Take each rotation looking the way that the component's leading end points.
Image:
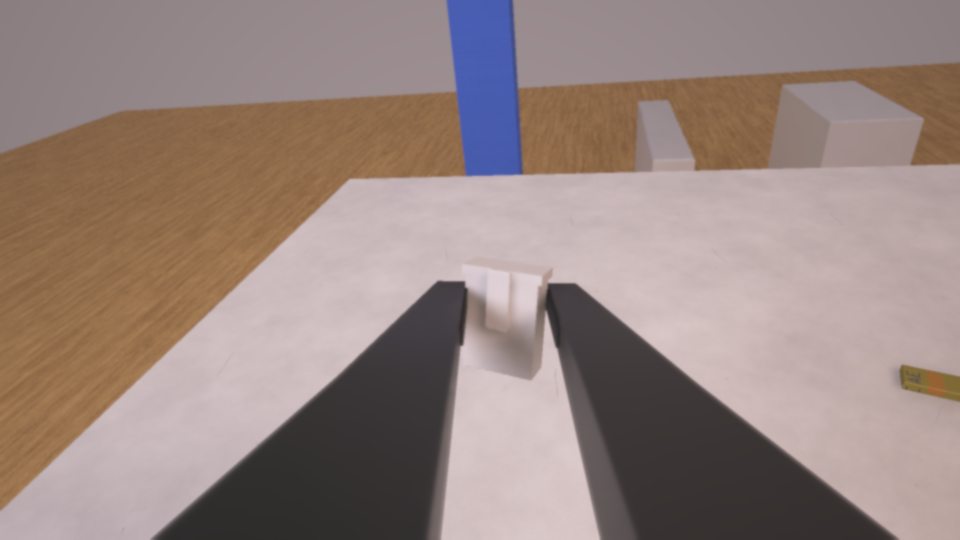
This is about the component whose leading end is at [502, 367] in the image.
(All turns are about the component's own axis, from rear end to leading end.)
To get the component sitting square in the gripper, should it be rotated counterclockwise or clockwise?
Counterclockwise
